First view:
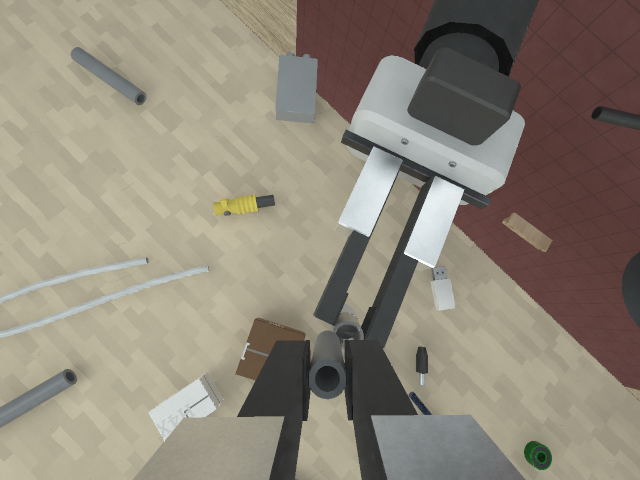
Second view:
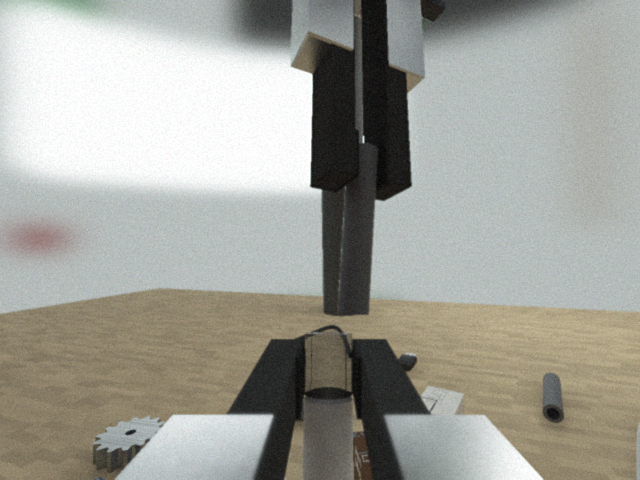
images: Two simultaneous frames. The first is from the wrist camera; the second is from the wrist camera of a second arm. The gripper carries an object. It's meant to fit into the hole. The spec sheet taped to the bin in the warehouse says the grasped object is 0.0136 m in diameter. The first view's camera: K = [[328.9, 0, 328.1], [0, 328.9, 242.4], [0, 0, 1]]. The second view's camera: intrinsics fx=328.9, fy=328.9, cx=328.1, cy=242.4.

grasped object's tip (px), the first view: (327, 342)
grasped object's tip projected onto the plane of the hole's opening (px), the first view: (327, 338)
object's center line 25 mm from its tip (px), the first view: (327, 351)
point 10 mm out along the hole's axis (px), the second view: (329, 308)
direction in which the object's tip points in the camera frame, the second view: [-0.07, 0.99, -0.10]
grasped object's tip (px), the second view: (353, 312)
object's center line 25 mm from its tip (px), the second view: (356, 254)
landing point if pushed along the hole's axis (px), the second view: (353, 332)
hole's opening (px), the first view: (347, 337)
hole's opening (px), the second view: (328, 333)
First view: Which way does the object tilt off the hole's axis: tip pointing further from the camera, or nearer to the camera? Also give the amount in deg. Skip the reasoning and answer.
7° further
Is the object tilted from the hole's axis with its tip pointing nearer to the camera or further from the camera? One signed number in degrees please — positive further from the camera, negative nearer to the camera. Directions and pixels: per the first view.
+7
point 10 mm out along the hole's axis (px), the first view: (348, 342)
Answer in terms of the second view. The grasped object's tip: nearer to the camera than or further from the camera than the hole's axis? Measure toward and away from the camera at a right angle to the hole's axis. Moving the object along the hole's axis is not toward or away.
further
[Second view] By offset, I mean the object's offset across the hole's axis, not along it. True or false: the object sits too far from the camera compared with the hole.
True
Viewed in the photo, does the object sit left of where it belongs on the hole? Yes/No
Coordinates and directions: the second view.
No
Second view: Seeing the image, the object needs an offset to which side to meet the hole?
The left
